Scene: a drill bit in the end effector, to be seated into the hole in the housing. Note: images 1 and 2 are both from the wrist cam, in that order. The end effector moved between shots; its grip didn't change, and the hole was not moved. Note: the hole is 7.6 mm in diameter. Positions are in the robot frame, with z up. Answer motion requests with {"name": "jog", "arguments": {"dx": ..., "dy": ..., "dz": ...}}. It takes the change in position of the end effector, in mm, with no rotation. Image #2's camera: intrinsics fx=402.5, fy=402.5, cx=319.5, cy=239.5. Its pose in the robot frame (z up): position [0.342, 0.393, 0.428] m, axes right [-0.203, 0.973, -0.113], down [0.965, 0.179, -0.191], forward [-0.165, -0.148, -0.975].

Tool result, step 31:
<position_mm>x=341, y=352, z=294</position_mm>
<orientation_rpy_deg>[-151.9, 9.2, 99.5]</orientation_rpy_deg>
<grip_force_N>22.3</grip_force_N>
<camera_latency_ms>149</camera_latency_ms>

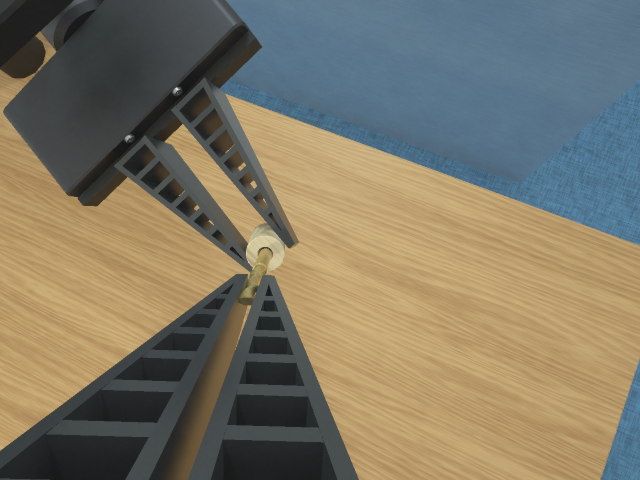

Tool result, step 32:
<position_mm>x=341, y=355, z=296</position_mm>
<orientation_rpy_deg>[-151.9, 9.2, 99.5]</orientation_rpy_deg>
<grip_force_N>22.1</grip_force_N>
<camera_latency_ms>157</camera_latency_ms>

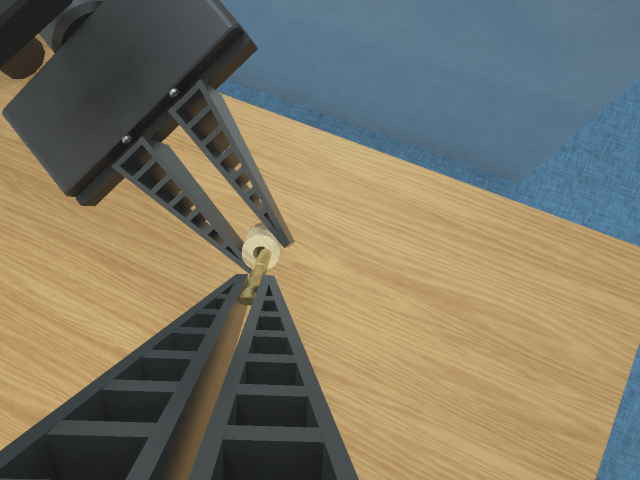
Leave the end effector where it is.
{"name": "jog", "arguments": {"dx": 0, "dy": 0, "dz": 0}}
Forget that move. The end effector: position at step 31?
x=341, y=352, z=294
